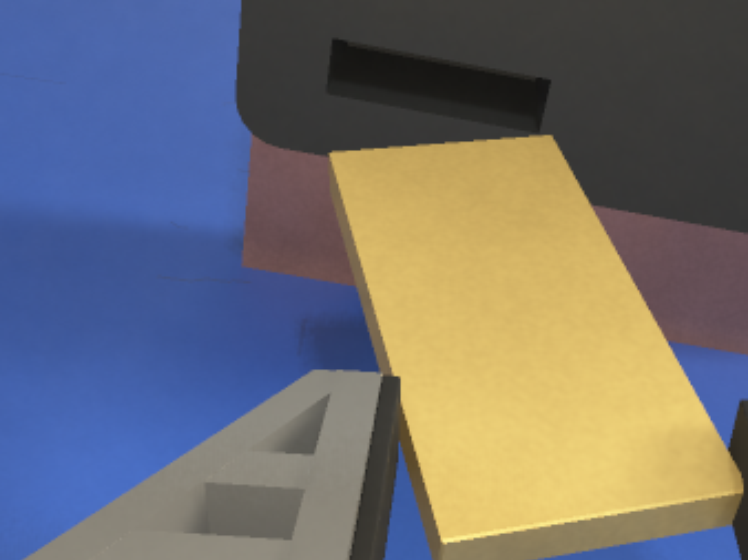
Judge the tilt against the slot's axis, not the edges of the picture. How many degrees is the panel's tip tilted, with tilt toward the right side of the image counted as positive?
-18°
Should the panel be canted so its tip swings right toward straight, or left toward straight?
Right
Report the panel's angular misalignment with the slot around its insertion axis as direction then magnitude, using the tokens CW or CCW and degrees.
CCW 7
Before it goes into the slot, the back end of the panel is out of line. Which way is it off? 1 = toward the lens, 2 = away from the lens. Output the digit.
2
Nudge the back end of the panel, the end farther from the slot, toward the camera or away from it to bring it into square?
Toward the camera
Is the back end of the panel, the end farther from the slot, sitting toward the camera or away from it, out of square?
Away from it
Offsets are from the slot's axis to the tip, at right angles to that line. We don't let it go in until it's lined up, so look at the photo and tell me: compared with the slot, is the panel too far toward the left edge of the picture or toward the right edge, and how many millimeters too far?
Toward the right edge, 1.5 mm
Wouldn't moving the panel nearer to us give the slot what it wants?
Yes
